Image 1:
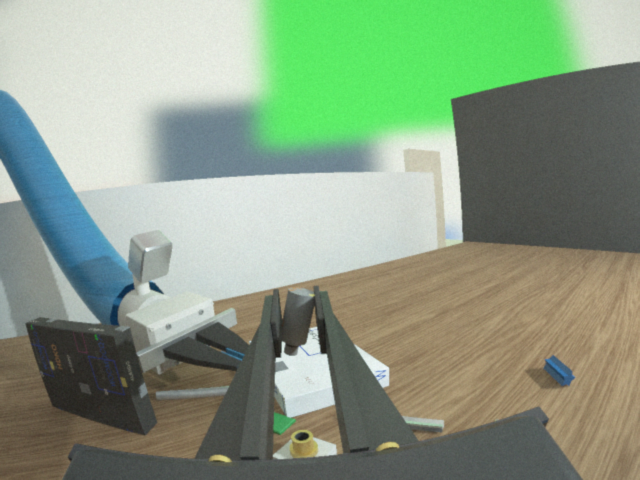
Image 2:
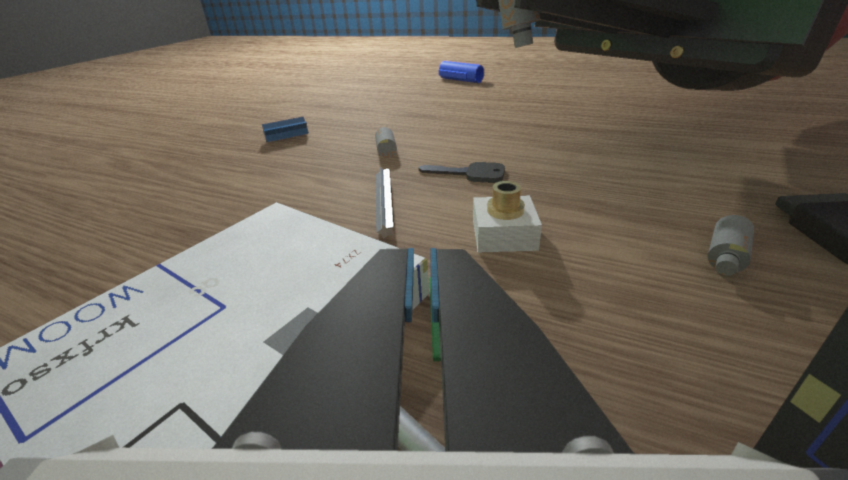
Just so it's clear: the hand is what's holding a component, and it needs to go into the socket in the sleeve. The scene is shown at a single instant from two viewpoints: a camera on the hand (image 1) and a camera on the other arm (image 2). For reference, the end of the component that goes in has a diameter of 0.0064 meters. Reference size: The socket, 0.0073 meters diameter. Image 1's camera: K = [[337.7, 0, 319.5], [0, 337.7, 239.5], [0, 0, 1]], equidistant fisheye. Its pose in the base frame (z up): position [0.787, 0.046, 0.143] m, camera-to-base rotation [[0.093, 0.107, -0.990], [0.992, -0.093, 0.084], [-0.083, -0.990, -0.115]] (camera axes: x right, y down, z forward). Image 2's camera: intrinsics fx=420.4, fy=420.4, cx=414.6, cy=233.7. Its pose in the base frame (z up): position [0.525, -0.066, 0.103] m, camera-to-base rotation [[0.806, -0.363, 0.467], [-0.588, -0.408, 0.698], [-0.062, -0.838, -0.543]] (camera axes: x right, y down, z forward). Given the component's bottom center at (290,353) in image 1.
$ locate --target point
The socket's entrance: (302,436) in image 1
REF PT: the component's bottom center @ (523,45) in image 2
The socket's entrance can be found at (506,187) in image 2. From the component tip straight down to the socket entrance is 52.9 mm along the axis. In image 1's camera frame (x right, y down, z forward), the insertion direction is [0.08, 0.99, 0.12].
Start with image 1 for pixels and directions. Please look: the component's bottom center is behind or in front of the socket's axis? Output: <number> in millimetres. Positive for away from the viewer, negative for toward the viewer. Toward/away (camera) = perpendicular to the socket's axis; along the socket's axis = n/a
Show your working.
Image 1: bottom at (290,353), socket at (302,436)
Image 2: bottom at (523,45), socket at (506,187)
Let g be the gap along the axis, d the offset away from image 1's camera, and s the offset to the right in image 1
s ≈ -0.1 mm
In image 1 it looks 38.2 mm out along the axis: 0.77 g + 0.64 d = 38.2
In image 2 it looks 48.7 mm out along the axis: 0.89 g - 0.35 d + 0.29 s = 48.7
Solving: g = 53.1 mm, d = -4.2 mm
=> -4.2

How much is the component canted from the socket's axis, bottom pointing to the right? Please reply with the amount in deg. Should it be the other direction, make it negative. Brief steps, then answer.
Bottom at (290,353)
20 mm back along its center line: (298,312)
If it were straight, that would be at (285,311)
The difference has a component of 12.8 px to the right
At about 2.3 px/mm, that's 12.8 / 2.3 = 5.6 mm
Its top leans asin(5.6 / 20) = 16° that way, so its bottom points to the left
=> -16
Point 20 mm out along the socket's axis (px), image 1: (297,406)
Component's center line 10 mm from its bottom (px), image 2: (519,14)
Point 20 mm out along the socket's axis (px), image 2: (509,140)
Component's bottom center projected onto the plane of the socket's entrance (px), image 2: (514,183)
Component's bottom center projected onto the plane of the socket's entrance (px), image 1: (302,441)

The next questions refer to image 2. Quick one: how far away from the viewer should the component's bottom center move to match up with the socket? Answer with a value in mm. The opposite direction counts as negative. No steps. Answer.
-3.2

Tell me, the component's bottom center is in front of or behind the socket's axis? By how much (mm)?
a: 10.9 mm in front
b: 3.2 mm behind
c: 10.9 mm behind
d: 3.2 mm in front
b
